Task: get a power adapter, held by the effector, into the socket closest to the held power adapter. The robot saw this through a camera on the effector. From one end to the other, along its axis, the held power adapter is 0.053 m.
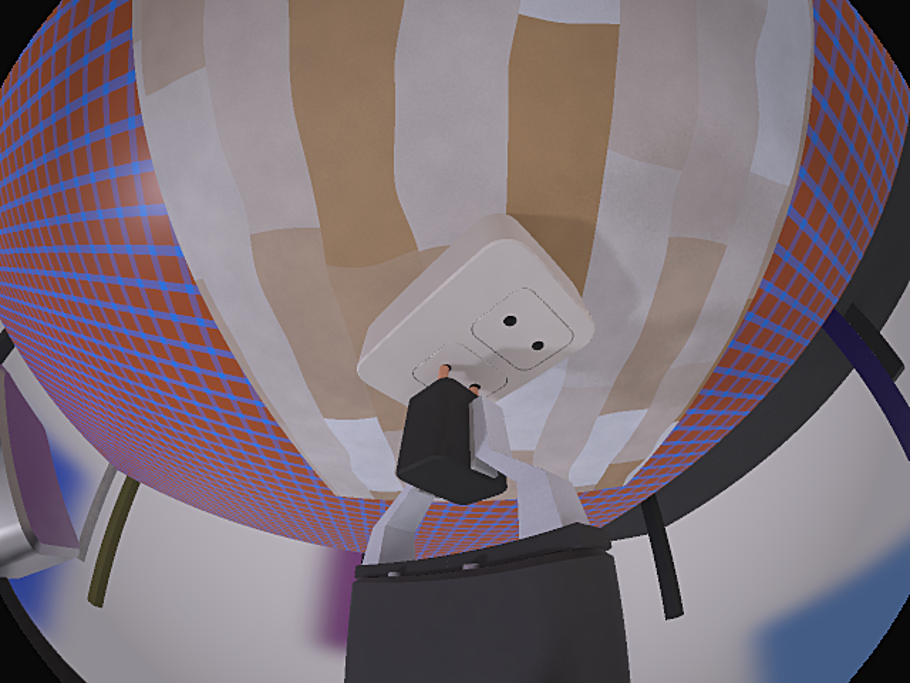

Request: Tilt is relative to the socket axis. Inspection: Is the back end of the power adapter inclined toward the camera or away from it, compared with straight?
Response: The back end is inclined 2° toward the camera.
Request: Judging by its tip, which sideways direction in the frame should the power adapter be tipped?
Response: Left
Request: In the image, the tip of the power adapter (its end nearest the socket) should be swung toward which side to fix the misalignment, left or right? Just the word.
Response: left
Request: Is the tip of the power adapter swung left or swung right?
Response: It's swung right.
